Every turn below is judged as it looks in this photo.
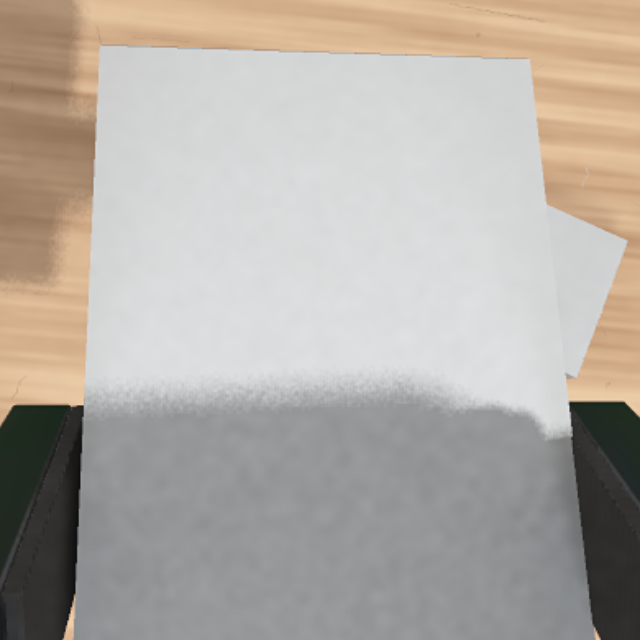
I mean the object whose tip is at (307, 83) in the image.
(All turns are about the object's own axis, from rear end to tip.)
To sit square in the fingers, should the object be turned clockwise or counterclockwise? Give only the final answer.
counterclockwise
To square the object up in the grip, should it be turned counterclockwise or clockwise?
counterclockwise
